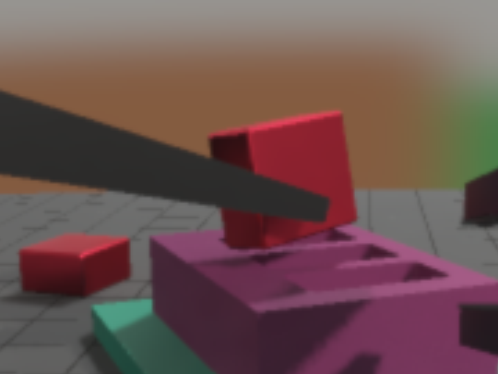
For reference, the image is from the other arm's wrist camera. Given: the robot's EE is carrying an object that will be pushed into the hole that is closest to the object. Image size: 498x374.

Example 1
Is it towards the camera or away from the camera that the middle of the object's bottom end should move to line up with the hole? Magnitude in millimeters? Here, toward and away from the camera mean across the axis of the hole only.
Unclear from this view: somewhere between 1.0 mm towards and 12.0 mm away. A closer look or another angle would help.
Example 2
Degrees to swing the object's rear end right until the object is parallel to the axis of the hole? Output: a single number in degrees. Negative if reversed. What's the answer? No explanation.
8.3
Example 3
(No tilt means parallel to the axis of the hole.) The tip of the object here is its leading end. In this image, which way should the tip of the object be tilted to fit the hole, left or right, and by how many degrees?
Left, 8.3 degrees
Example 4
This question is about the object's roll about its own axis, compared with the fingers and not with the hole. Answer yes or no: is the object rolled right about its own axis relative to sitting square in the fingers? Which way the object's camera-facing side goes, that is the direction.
yes
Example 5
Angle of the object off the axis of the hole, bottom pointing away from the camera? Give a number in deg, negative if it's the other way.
-1.5
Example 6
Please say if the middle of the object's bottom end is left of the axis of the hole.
yes
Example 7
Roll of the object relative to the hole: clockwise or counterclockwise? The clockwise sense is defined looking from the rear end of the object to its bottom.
counterclockwise
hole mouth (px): [323, 255]
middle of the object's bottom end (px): [293, 235]
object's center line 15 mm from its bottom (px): [282, 166]
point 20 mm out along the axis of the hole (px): [323, 164]
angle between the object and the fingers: 66.0°
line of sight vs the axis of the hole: 78.1°
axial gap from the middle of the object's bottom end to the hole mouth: 5.1 mm
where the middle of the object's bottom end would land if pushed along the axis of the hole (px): [294, 258]
